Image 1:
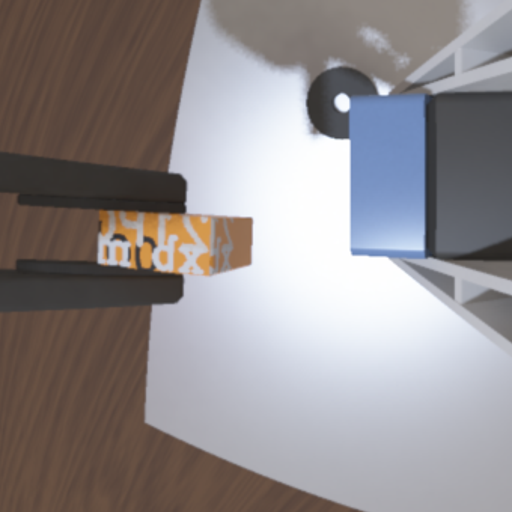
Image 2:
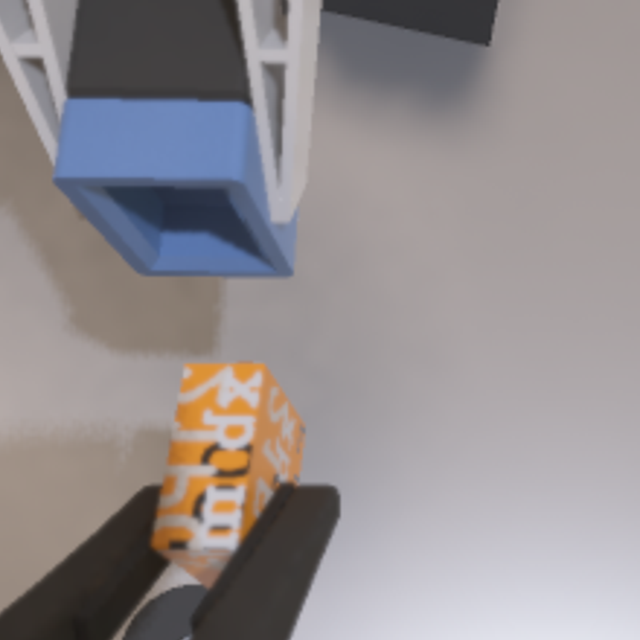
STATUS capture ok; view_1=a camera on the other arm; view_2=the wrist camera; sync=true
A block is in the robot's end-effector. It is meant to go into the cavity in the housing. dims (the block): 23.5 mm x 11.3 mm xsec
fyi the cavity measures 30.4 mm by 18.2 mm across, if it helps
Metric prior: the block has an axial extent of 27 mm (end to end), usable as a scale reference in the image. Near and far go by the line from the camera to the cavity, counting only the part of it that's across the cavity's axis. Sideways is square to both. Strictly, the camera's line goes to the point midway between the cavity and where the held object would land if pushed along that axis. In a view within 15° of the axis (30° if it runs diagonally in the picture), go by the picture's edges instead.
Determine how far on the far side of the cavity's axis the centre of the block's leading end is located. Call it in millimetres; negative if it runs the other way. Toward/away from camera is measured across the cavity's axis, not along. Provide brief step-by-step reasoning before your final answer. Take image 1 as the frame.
Image 1: leading end at (234, 244), cavity at (380, 176)
Image 2: leading end at (249, 394), cavity at (185, 232)
Let g be the gap along the axis, d the offset away from image 1's camera, and s the offset downward in image 1
s ≈ 14.8 mm
In image 1 it looks 30.7 mm out along the axis: 0.96 g - 0.26 d + 0.02 s = 30.7
In image 2 it looks 23.0 mm out along the axis: 0.92 g + 0.35 d - 0.14 s = 23.0
Solving: g = 29.8 mm, d = -6.8 mm
Answer: -6.8

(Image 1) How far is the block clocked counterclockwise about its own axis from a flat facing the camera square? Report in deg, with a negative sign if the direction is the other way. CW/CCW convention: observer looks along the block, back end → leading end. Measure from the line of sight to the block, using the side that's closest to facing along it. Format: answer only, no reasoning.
-4

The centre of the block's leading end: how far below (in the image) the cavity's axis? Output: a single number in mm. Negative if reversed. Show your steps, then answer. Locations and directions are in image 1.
Leading end at (234, 244), cavity at (380, 176)
Gap along the axis ≈ 29.7 mm
Pushed straight in, it lands at (369, 251)
Its miss has a component of 75.1 px down in the image
Scale that way ≈ 5.07 px/mm
Offset = 75.1 / 5.07 = 14.8 mm
Answer: +14.8

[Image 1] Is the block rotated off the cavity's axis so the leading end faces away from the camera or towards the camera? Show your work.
Leading end at (234, 244)
20 mm back along its center line: (153, 237)
If it were straight, that would be at (160, 239)
The difference has a component of 8.2 px towards the camera
At about 2.7 px/mm, that's 8.2 / 2.7 = 3.0 mm
Its back end leans asin(3.0 / 20) = 9° that way, so its leading end points away from the camera
Answer: Away
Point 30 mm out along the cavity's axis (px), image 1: (250, 176)
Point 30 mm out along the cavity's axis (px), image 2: (168, 408)
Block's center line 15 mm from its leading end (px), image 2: (235, 488)
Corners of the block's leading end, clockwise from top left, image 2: (190, 362), (263, 362), (302, 422), (238, 422)
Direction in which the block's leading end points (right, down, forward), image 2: [0.00, -0.90, 0.43]
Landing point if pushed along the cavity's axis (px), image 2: (263, 214)

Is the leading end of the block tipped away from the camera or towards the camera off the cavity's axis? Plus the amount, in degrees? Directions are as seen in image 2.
8° away

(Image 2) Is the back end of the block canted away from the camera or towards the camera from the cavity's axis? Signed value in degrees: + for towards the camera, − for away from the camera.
+8
